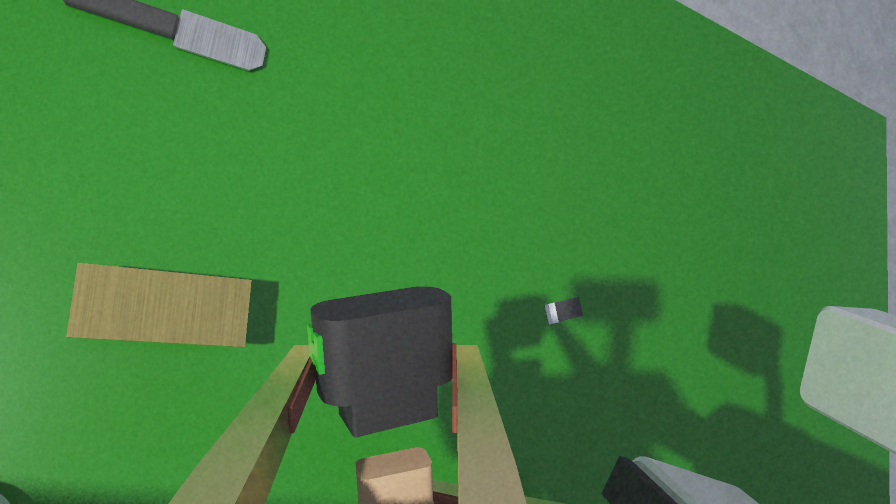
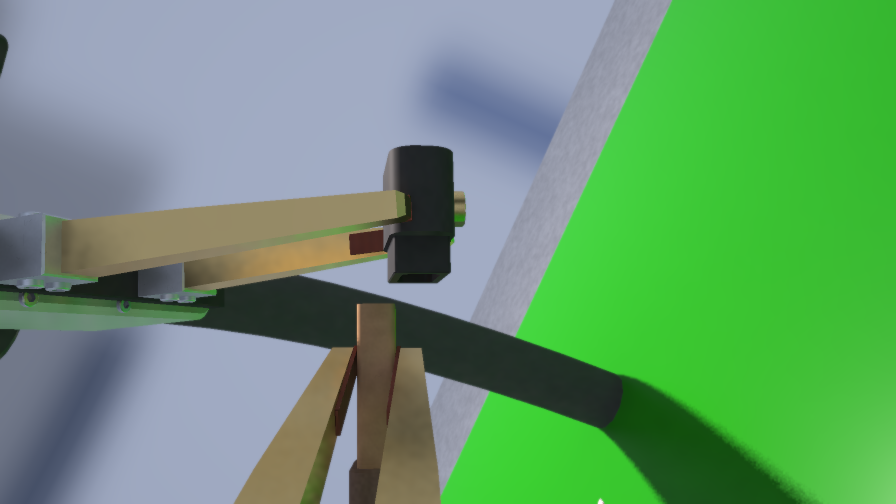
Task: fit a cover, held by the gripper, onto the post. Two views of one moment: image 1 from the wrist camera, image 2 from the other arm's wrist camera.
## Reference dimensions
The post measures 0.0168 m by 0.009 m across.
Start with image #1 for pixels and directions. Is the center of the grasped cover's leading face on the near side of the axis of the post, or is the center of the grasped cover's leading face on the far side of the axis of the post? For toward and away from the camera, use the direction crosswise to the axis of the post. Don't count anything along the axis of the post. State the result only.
Far side
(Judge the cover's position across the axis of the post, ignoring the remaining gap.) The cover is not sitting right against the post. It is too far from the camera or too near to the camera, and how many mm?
Too far from the camera, by 10.2 mm.
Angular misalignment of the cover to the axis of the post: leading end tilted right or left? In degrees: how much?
0°
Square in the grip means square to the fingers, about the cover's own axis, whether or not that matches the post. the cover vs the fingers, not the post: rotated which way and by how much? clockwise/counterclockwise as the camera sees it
counterclockwise, 25°
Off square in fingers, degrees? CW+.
-25°
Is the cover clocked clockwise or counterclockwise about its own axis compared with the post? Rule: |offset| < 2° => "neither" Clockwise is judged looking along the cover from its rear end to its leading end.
Counterclockwise
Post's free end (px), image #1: (393, 462)
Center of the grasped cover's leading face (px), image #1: (388, 415)
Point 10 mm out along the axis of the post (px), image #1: (391, 423)
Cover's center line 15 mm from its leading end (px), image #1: (385, 358)
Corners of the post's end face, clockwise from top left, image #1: (353, 460), (423, 446), (434, 465), (361, 481)
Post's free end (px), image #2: (377, 306)
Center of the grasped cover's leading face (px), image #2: (417, 278)
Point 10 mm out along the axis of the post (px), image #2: (376, 266)
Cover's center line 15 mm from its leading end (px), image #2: (416, 219)
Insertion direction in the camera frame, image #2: [0.02, 0.99, -0.16]
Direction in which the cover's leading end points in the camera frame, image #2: [0.02, 0.99, -0.16]
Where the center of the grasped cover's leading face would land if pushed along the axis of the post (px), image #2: (418, 305)
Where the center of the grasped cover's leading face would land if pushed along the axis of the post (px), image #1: (389, 440)
